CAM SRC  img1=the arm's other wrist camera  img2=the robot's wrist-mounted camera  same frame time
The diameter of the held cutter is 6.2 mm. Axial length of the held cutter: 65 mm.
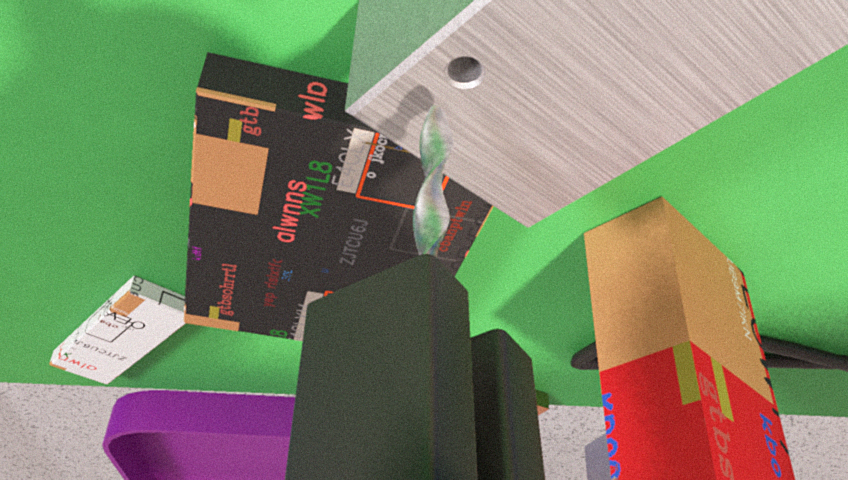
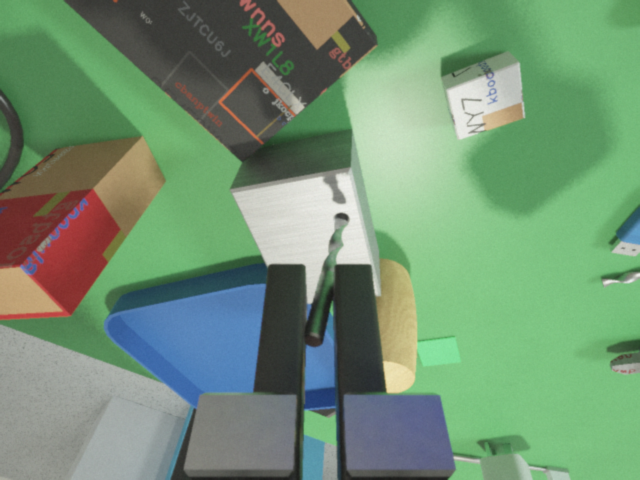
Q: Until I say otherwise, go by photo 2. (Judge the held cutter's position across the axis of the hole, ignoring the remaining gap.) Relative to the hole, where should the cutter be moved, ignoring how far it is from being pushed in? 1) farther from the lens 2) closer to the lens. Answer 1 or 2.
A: 1

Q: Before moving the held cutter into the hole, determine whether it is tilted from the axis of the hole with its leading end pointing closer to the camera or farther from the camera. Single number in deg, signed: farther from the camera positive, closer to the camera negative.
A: 6

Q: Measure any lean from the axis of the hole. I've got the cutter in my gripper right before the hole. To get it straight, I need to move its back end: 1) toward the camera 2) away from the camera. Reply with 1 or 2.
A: 2

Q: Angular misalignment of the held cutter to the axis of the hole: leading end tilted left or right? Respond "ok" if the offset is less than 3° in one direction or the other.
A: right

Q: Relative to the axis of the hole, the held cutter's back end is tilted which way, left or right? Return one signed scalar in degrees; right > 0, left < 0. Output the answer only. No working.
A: -6
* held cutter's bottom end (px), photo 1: [438, 115]
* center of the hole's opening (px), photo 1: [464, 72]
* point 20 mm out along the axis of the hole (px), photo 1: [464, 151]
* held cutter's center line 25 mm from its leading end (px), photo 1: [430, 235]
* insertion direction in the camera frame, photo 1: [0.03, -0.80, 0.60]
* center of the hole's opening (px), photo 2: [341, 219]
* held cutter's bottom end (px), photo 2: [341, 222]
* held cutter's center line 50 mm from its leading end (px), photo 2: [321, 305]
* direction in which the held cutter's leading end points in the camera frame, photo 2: [0.18, -0.57, 0.80]
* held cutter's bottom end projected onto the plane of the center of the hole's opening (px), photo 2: [342, 209]
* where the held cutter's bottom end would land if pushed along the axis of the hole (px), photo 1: [439, 82]
